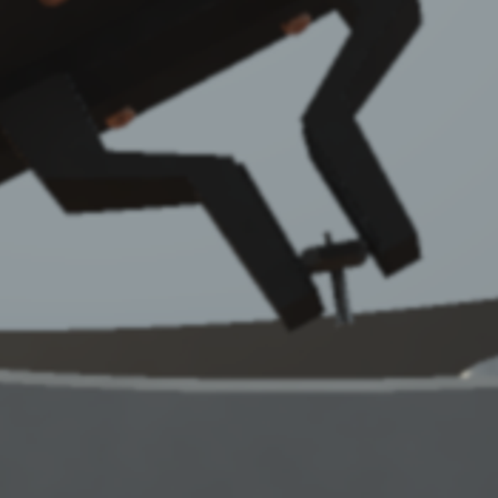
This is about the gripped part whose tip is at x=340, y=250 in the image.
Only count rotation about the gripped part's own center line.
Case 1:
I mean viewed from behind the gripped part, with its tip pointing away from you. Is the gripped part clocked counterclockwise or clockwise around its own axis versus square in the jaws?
Counterclockwise
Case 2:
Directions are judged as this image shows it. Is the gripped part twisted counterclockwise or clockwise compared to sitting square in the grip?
Clockwise
